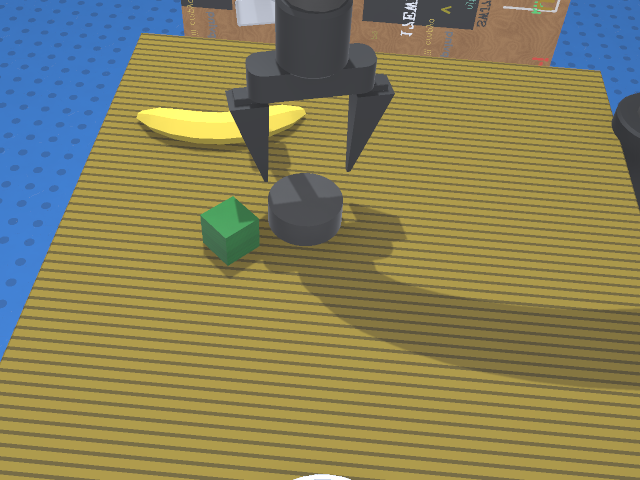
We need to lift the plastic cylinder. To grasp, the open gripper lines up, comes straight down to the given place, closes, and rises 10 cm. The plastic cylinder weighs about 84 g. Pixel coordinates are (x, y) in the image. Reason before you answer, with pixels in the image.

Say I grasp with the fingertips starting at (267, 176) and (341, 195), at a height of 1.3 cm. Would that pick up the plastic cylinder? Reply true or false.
Way in: clear.
The fingers overlap it by 1.3 cm from their tips.
They only catch its edge, so the first finger pushes it aside.
Answer: false
